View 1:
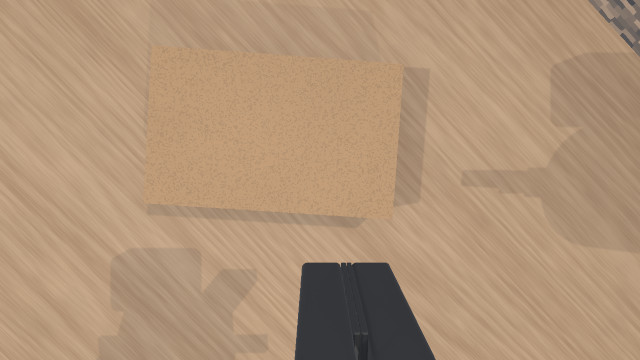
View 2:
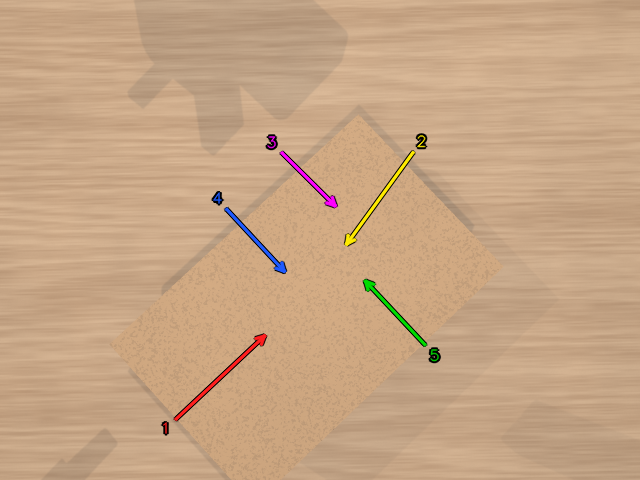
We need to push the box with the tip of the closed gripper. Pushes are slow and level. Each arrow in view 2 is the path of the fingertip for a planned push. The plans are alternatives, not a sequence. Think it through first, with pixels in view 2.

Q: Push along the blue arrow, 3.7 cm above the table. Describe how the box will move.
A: Center of mass: [309, 298]
Path: [226, 209] to [284, 271]
Looking along the push, its line passes 0.1 cm left of the center of mass.
That leaves almost no lever to turn it.
Answer: It slides along with almost no turn.

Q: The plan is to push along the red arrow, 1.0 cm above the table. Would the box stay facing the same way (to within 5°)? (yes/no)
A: Center of mass: [309, 298]
Path: [175, 419] to [264, 336]
Looking along the push, its line passes 0.1 cm left of the center of mass.
That leaves almost no lever to turn it.
Answer: yes
